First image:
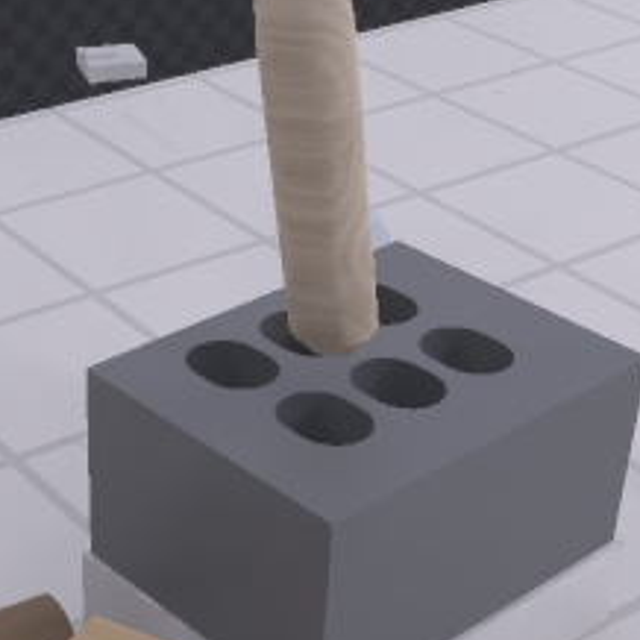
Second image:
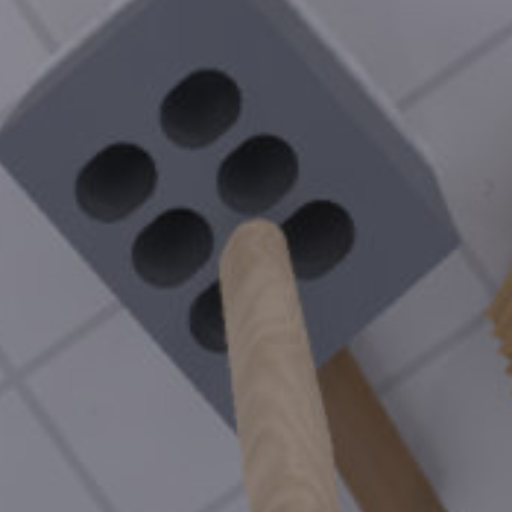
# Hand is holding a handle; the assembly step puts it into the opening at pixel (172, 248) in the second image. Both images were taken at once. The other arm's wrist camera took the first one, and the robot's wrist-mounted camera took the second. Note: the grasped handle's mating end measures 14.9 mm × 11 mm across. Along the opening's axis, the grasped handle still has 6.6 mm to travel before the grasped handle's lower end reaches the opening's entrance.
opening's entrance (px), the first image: (305, 332)
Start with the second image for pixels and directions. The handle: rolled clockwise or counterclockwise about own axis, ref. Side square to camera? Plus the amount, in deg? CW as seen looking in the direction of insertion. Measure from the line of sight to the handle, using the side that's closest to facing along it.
clockwise, 35 deg
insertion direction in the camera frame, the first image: [-0.01, 0.83, 0.56]
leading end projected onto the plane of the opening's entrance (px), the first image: (332, 378)
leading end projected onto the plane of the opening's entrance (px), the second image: (251, 229)
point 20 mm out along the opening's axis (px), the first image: (311, 229)
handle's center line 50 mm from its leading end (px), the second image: (283, 436)
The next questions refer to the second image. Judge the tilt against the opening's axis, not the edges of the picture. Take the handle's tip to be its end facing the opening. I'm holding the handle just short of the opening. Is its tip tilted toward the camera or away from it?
Toward the camera.
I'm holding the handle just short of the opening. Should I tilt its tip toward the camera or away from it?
Away from the camera.
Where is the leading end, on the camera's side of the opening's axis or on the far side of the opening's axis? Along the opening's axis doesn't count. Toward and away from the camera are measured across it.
camera's side
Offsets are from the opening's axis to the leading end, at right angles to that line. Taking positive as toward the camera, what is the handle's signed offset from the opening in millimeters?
+5.9 mm
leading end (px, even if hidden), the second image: (250, 243)
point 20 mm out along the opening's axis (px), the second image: (162, 296)
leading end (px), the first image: (335, 344)
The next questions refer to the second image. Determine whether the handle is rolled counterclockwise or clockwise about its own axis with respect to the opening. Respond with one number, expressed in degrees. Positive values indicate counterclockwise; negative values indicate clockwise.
24
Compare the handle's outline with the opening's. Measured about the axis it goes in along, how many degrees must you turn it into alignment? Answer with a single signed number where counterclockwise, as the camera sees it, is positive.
-24 degrees
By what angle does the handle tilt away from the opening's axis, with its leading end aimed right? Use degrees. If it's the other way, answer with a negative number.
-8
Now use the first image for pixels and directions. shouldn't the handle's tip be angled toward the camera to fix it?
yes
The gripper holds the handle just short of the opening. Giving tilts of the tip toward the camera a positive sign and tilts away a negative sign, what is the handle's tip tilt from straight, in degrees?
-8°
